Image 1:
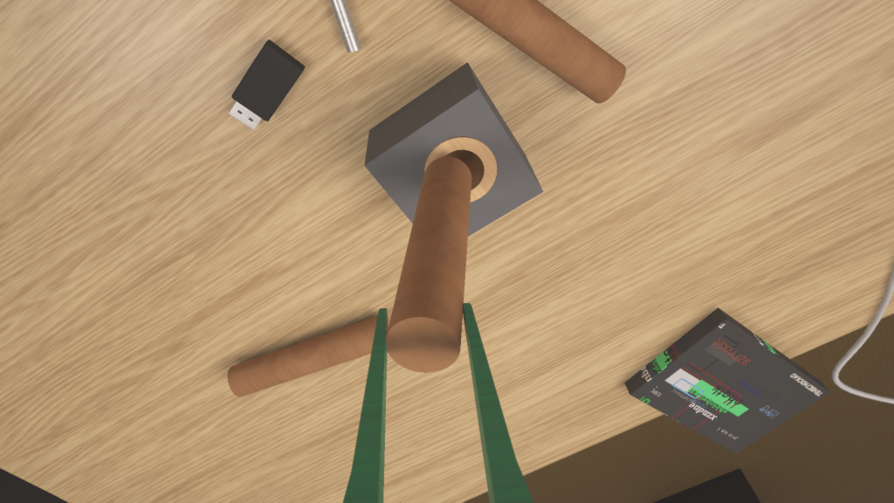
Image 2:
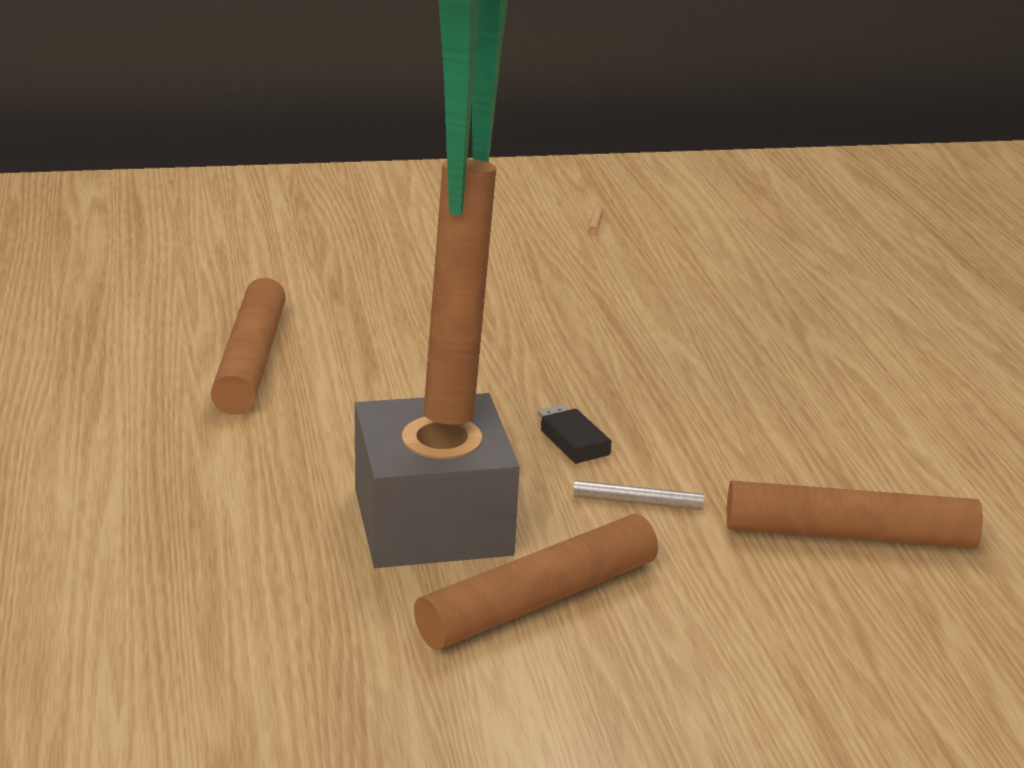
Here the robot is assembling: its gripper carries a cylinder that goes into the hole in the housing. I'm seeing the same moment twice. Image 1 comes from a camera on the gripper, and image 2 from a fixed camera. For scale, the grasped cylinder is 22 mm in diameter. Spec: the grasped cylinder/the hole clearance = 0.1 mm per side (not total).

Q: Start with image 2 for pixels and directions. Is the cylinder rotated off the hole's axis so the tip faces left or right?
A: Left

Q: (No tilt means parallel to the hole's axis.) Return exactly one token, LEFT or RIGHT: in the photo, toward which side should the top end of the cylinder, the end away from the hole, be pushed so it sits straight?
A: LEFT

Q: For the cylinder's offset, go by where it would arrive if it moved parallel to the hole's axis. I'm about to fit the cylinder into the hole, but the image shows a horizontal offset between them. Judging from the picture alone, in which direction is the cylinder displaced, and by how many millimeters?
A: Right, 2.6 mm.

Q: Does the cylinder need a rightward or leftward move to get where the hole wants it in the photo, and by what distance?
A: Leftward, 2.6 mm

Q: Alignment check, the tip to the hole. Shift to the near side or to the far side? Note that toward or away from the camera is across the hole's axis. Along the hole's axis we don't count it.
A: Near side

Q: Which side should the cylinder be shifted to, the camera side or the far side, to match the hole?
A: The camera side, 6.2 mm.

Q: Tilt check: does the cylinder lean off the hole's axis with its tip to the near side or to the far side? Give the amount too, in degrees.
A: Near side, 7°

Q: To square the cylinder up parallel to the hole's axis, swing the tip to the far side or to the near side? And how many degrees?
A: Far side, 7°

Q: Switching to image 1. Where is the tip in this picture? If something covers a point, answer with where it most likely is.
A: [447, 178]

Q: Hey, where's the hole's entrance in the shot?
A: [460, 171]

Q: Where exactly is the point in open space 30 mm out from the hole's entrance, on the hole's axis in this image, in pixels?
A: [467, 201]

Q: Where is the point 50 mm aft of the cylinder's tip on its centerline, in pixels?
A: [439, 236]

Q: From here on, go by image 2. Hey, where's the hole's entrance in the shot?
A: [442, 435]

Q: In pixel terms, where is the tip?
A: [448, 414]

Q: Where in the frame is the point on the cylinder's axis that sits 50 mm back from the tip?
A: [457, 305]

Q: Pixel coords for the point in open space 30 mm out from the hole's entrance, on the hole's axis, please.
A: [443, 374]

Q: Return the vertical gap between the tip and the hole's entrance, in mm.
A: 7.1 mm

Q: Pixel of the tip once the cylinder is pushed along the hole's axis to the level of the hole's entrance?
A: [448, 428]

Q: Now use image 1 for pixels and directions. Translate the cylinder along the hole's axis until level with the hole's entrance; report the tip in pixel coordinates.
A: [446, 172]

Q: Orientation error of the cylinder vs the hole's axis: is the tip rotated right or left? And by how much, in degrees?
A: Right, 8°

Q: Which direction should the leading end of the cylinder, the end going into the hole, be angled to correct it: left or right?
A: left

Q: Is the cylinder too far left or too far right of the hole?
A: left

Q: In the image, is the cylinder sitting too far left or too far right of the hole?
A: Left
